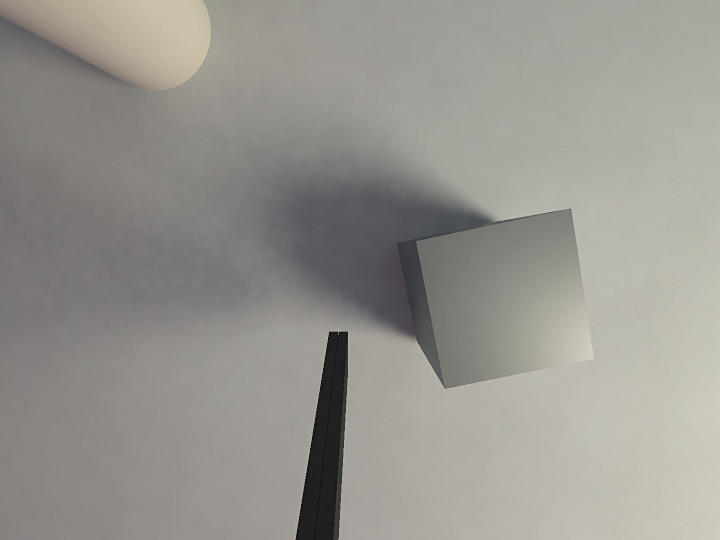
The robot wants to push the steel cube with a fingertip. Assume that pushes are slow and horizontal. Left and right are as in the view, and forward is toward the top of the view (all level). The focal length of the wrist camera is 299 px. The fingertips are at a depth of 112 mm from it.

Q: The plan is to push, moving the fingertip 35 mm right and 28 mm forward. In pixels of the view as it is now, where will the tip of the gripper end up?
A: (434, 277)

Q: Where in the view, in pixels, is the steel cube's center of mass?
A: (476, 289)

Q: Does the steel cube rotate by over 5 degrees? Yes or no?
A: Yes

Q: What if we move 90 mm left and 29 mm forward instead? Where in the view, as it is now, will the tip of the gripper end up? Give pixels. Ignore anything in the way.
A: (92, 273)

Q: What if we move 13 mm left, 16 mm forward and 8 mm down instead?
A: (308, 304)
